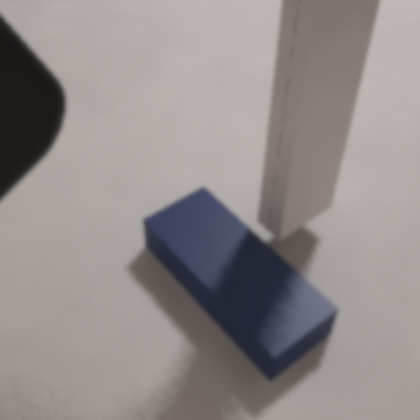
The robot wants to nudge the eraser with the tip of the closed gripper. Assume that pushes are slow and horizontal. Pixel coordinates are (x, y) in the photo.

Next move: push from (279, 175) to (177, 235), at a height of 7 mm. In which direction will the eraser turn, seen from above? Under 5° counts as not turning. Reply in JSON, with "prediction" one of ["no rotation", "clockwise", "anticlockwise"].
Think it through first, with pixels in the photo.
In the photo, it goes mostly left.
The center of mass is at (233, 274).
The push's line passes above the center of mass.
Pushing left, above the center of mass, turns it counterclockwise.
Answer: {"prediction": "anticlockwise"}
